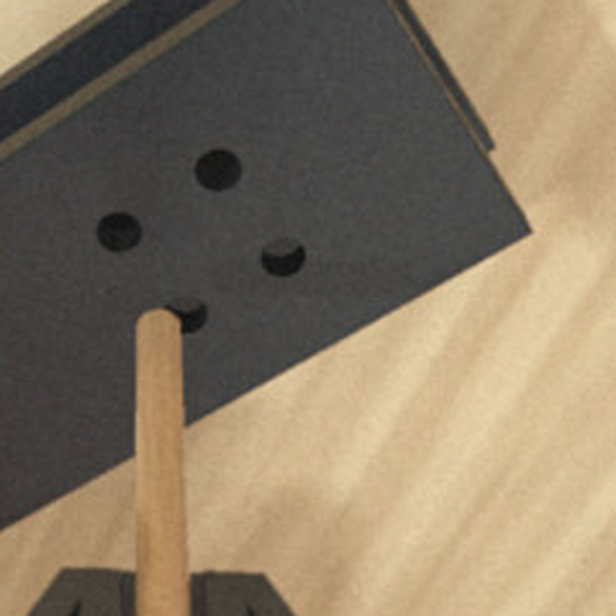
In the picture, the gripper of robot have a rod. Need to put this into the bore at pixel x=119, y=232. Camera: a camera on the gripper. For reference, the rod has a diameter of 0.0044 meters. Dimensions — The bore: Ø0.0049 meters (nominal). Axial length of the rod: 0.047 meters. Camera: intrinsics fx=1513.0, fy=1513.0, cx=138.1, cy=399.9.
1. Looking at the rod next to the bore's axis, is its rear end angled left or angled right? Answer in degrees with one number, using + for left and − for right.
0
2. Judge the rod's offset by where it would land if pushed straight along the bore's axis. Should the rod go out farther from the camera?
No
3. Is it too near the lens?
No
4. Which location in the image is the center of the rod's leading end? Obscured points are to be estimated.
[158, 326]
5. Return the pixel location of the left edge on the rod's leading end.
[137, 326]
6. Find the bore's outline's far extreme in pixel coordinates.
[119, 252]
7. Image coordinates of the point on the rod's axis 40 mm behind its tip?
[162, 593]
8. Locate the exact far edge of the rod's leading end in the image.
[158, 344]
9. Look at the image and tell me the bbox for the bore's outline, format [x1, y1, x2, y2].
[95, 211, 142, 252]
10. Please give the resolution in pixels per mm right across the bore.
9.5
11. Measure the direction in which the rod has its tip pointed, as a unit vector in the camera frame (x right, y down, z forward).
[0.00, -0.57, 0.82]
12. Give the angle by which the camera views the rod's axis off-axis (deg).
32 degrees
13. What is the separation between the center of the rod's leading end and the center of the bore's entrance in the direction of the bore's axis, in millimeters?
10 mm
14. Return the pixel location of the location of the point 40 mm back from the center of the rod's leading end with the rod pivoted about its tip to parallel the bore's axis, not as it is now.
[162, 593]
